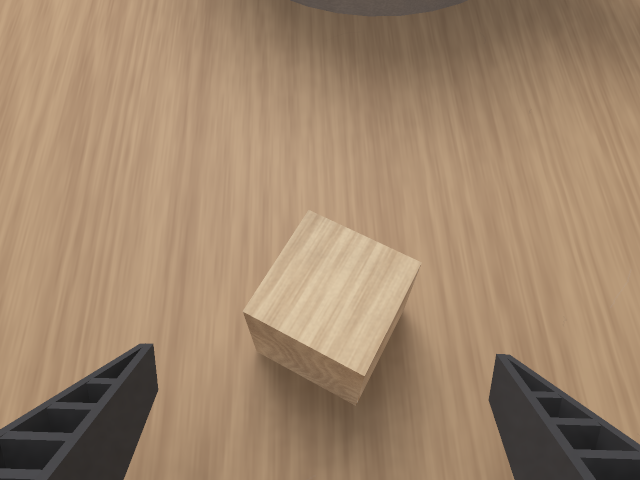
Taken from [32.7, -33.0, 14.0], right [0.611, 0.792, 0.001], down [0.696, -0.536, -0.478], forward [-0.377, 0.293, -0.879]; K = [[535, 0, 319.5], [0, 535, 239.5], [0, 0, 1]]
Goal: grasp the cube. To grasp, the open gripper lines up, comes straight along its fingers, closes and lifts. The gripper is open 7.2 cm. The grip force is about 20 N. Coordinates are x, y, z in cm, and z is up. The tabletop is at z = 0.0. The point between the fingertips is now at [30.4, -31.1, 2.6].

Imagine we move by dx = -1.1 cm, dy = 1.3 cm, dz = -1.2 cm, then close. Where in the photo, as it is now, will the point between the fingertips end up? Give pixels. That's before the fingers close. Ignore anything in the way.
[337, 317]

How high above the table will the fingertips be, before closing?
1.4 cm

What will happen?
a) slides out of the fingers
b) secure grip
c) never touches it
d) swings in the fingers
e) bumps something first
b

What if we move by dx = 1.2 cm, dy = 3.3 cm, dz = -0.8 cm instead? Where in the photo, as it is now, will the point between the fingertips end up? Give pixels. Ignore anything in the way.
[464, 335]

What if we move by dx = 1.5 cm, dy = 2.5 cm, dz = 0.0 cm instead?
[456, 355]

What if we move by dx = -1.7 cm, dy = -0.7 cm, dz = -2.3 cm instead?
[261, 360]

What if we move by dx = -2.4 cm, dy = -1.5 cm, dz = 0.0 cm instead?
[203, 329]

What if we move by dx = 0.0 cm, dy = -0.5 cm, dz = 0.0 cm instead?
[304, 386]

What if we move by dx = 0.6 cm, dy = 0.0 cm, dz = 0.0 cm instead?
[340, 394]
